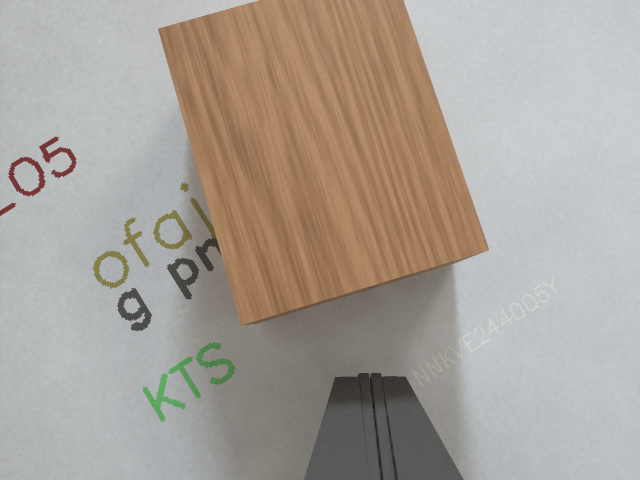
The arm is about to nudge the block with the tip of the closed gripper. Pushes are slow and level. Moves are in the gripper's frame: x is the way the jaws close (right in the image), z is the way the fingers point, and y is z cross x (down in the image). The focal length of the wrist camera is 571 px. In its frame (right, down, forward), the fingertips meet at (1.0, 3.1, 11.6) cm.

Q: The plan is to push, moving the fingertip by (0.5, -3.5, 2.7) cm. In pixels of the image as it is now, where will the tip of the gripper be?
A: (389, 181)

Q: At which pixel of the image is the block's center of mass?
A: (319, 157)

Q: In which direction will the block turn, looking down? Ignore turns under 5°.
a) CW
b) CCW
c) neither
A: b
